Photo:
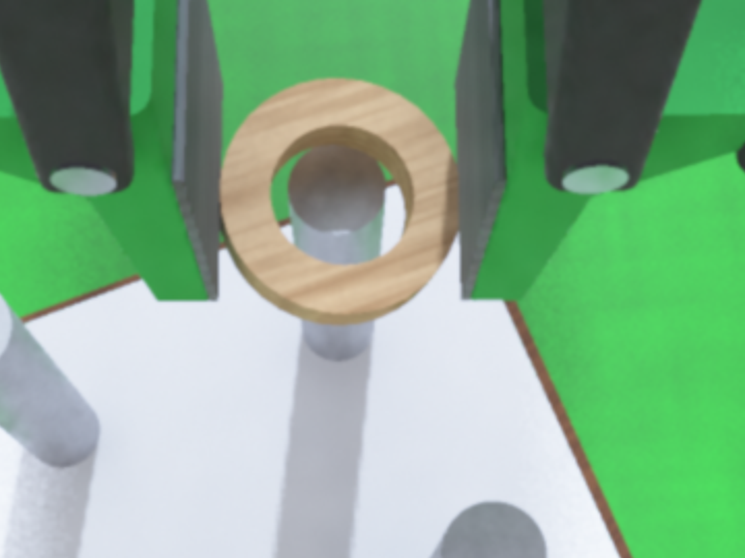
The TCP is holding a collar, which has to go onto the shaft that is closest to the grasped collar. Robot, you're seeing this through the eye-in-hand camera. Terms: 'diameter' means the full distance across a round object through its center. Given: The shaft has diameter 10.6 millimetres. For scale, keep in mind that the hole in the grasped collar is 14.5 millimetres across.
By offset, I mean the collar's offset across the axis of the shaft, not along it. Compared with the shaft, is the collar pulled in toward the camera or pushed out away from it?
Pulled in

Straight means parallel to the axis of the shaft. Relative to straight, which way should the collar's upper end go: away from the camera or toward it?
Its upper end should go away from the camera.

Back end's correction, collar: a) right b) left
b

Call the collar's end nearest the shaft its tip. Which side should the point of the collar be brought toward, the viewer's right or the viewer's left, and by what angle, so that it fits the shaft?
The viewer's right, 7°

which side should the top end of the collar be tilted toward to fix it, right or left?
left
